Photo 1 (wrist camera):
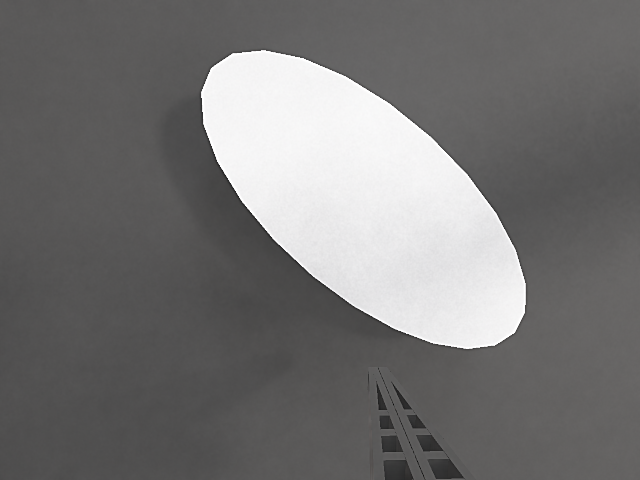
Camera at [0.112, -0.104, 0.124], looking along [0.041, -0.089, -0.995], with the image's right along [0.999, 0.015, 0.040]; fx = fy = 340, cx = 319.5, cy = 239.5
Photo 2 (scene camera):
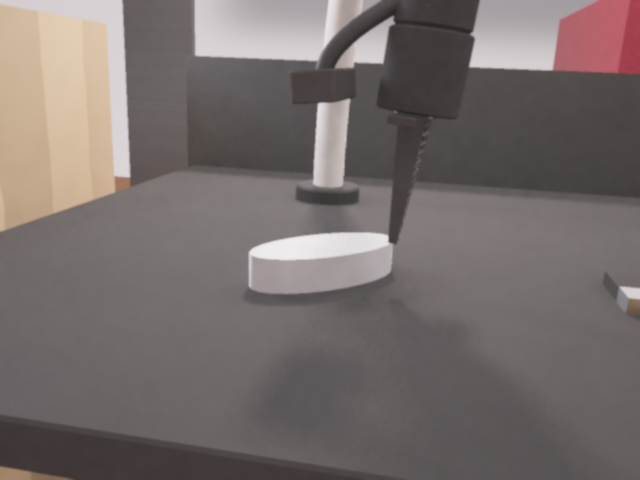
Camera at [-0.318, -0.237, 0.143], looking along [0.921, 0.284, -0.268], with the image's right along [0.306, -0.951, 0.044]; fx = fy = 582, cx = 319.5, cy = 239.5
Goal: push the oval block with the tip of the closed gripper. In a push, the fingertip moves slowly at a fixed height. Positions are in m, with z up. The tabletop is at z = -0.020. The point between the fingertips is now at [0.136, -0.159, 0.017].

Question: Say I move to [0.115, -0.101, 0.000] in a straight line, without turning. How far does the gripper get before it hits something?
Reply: About 0.032 m
